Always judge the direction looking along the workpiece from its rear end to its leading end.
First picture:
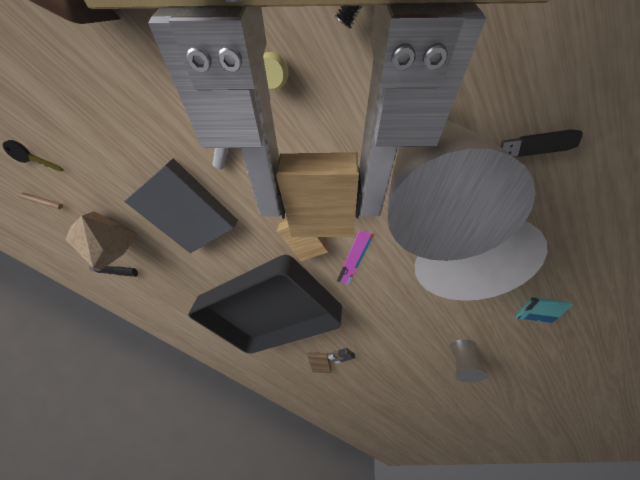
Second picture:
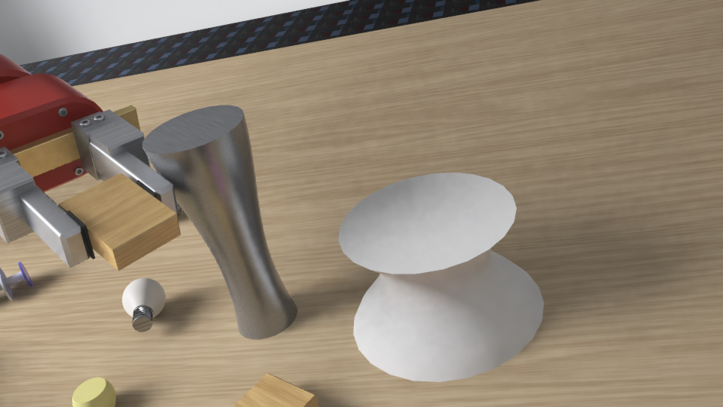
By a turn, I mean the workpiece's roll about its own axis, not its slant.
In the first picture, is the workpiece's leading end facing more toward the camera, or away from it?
away
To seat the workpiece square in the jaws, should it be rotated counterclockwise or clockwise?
counterclockwise
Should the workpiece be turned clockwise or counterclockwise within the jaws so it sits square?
counterclockwise
